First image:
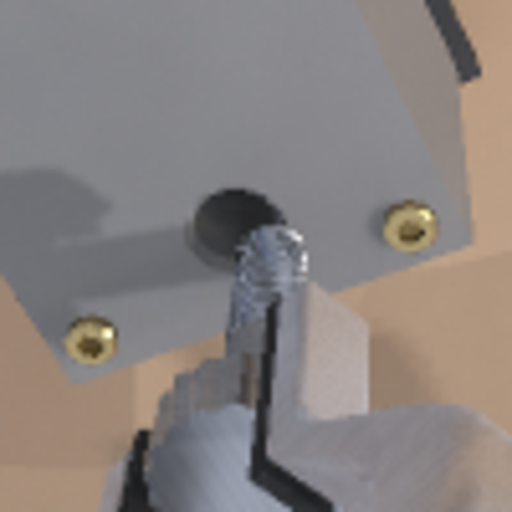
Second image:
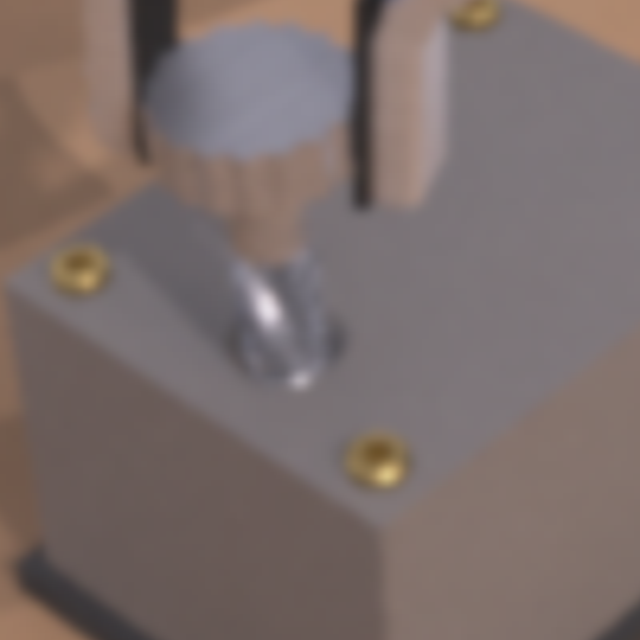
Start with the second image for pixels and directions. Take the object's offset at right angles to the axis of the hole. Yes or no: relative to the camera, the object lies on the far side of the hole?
No

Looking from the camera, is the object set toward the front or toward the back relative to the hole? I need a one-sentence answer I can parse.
It is set toward the front.

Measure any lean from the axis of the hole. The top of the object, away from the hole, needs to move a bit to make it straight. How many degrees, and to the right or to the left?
3° to the right
